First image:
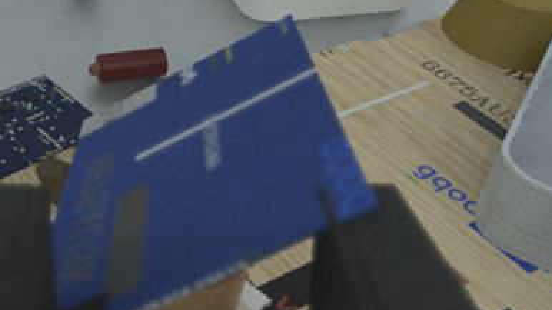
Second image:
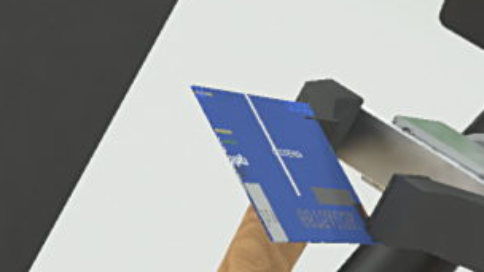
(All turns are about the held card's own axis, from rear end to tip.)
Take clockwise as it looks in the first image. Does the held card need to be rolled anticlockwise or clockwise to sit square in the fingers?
clockwise
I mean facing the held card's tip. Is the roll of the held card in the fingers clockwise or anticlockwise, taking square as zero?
clockwise
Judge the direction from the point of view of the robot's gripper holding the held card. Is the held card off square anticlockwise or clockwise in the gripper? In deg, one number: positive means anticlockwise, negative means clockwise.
29
